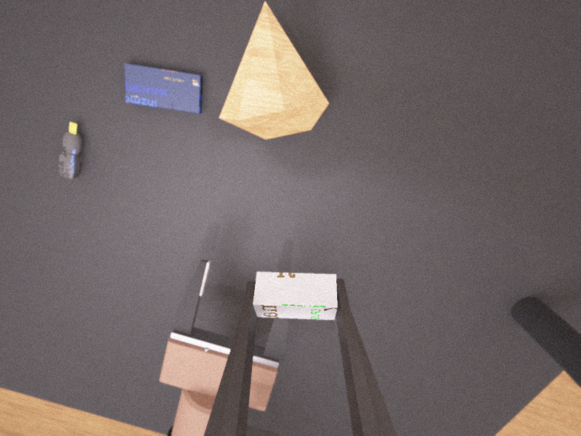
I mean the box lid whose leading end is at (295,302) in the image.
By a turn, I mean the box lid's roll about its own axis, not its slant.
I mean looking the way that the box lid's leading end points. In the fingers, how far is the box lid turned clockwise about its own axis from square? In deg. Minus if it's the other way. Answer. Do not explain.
+4
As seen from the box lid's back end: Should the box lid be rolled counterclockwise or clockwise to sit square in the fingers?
Counterclockwise
